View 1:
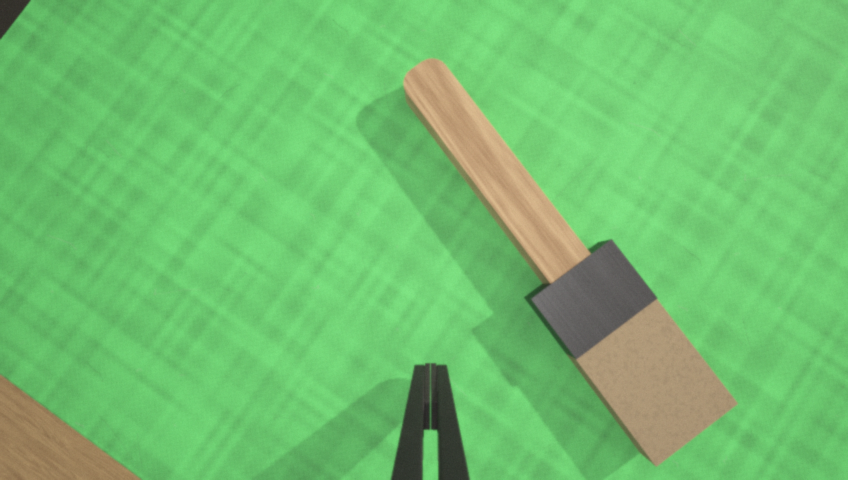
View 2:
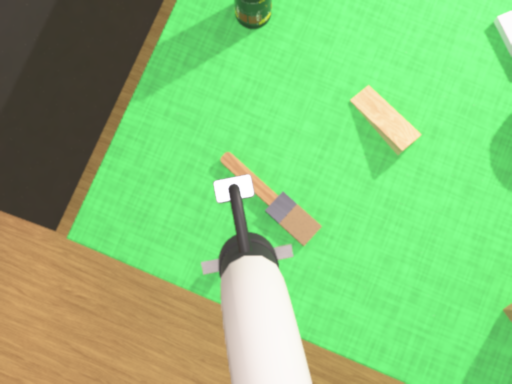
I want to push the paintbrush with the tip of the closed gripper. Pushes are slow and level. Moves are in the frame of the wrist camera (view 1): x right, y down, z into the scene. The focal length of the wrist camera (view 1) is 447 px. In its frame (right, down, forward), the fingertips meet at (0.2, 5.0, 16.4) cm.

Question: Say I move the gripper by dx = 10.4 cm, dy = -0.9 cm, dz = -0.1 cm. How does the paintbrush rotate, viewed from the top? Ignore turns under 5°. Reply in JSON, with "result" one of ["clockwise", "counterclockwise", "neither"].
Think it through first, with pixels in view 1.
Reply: The push goes from (430, 375) to (715, 351).
In view 1, it goes mostly right.
The center of mass is at (566, 269).
The push's line passes below the center of mass.
Pushing right, below the center of mass, turns it counterclockwise.
Answer: {"result": "counterclockwise"}
